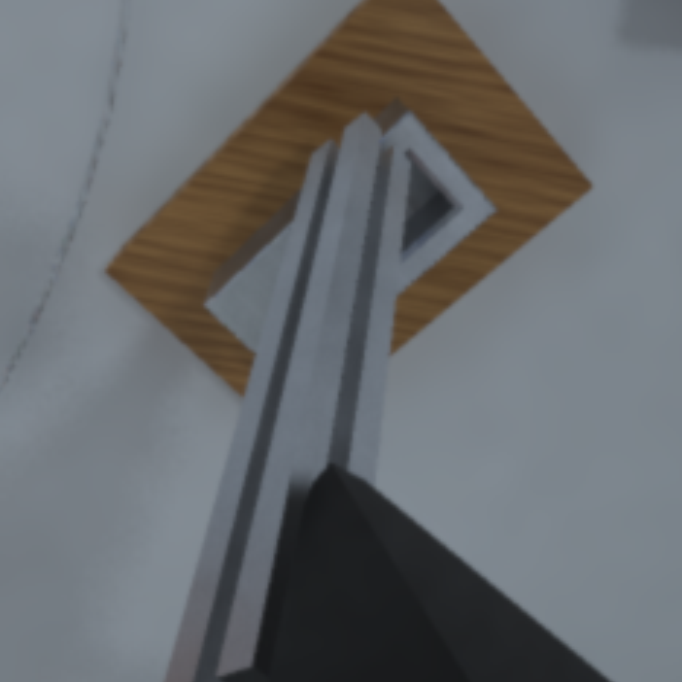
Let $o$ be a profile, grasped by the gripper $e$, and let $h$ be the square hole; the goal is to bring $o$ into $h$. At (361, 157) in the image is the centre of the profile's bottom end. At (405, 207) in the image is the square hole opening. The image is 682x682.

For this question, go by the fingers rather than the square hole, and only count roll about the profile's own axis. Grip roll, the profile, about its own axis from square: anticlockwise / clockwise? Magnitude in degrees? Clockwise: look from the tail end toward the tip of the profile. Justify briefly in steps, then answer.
Across its tip, its midline runs from (338, 133) to (383, 181)
Square in the fingers, that would run from (332, 138) to (389, 176)
So it's rolled about 13° clockwise
Answer: 13 degrees clockwise

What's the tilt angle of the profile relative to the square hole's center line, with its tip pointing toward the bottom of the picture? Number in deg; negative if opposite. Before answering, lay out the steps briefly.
Tip at (361, 157)
50 mm back along its center line: (332, 303)
If it were straight, that would be at (383, 215)
The difference has a component of 94.3 px toward the bottom of the picture
At about 5.79 px/mm, that's 94.3 / 5.79 = 16.3 mm
Its tail end leans asin(16.3 / 50) = 19° that way, so its tip points toward the top of the picture
Answer: -19

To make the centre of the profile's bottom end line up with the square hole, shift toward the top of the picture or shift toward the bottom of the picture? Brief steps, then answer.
Tip at (361, 157), square hole at (405, 207)
Gap along the axis ≈ 3.6 mm
Pushed straight in, it lands at (360, 154)
Its miss has a component of 52.3 px toward the top of the picture
Scale that way ≈ 4.54 px/mm
Offset = 52.3 / 4.54 = 11.5 mm
Answer: down

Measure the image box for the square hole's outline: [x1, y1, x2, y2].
[355, 156, 456, 255]

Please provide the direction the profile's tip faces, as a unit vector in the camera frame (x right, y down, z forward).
[0.19, -0.68, 0.71]
